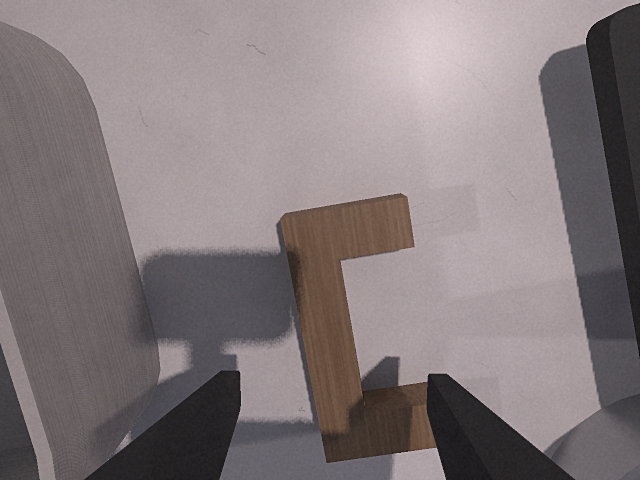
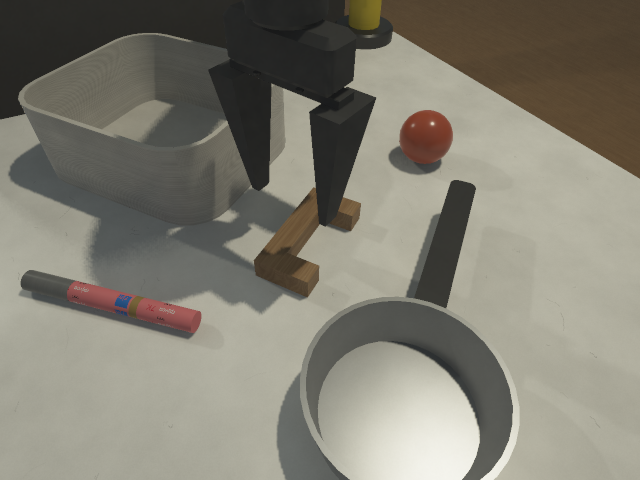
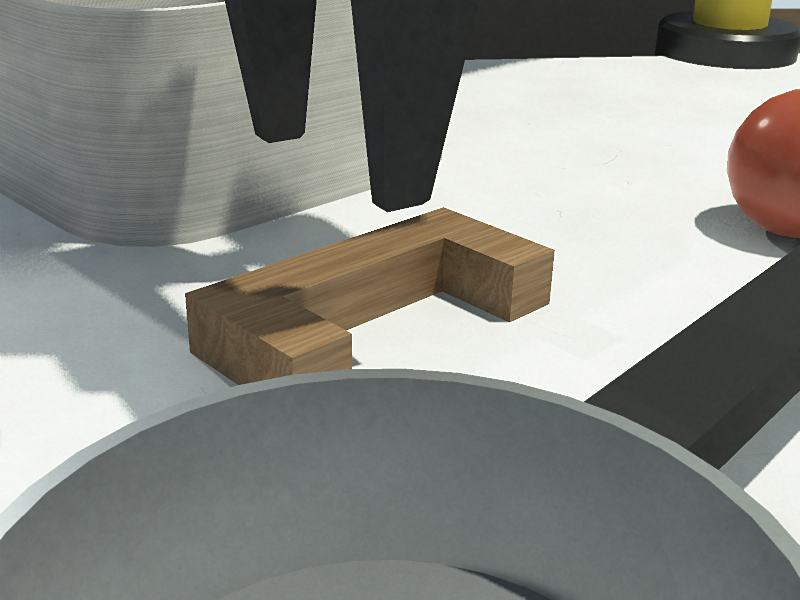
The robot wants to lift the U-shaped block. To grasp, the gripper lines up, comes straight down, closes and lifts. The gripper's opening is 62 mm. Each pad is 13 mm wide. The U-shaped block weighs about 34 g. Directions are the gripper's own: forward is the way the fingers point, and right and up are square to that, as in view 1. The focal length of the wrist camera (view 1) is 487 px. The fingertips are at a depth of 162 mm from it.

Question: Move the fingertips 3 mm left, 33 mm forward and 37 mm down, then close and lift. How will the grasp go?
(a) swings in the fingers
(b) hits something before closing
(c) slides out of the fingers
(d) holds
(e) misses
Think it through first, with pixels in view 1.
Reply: Open fingertips: [250, 435] and [400, 438]
Their height above the table: 15 mm
Way in: a finger hits the U-shaped block at [402, 430].
Answer: b
